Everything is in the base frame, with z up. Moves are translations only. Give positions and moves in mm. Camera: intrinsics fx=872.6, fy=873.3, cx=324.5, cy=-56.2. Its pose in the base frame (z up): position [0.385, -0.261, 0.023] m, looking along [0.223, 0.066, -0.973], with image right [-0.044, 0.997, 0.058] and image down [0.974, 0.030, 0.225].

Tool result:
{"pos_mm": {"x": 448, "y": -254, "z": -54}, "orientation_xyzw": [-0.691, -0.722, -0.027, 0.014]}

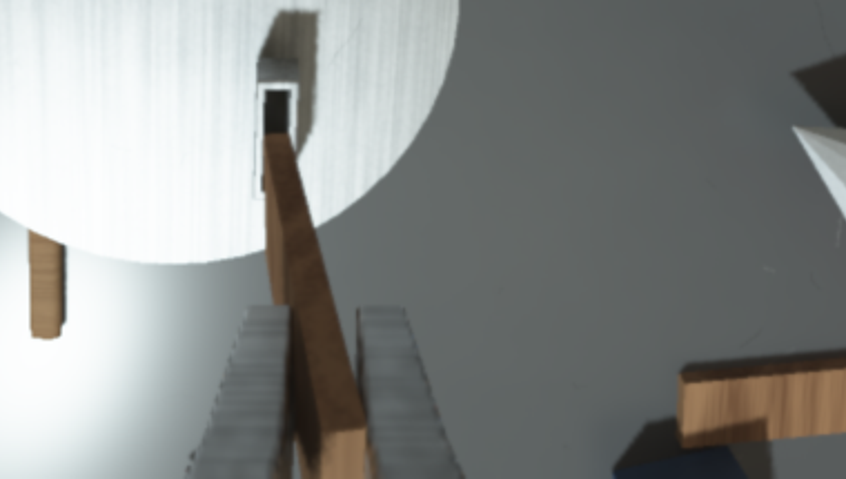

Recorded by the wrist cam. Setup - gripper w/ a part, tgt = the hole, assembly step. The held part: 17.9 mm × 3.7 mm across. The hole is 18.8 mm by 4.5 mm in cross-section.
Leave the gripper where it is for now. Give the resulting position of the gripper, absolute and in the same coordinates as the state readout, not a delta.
{"x": 448, "y": -254, "z": -54}
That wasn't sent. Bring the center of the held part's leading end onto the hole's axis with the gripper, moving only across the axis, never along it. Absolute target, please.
{"x": 452, "y": -254, "z": -54}
